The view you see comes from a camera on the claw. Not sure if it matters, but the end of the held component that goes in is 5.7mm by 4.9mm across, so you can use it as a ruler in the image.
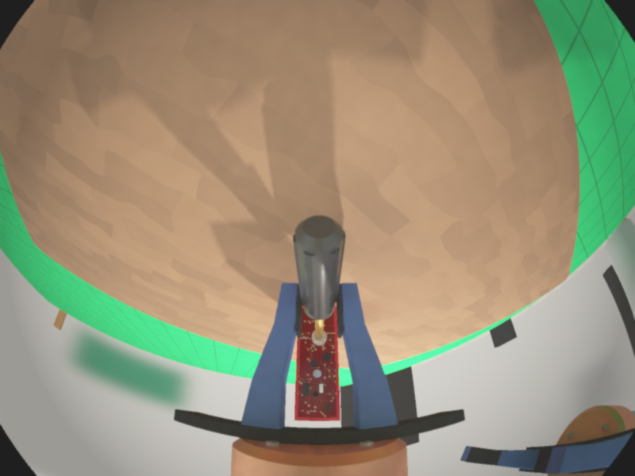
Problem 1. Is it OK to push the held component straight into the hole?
Yes. It's lined up and straight, so slide it straight in.
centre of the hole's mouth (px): (319, 335)
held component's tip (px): (319, 335)
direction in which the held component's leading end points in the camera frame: [0.00, 0.68, 0.73]
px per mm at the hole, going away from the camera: 1.2
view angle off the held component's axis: 18°
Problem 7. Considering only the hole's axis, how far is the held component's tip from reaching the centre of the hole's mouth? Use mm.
Unclear at this size: probably 0 to 12 mm. A closer look would settle it.
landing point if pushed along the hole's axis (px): (319, 335)
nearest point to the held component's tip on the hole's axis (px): (319, 335)
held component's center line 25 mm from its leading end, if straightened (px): (319, 324)
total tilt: 0°
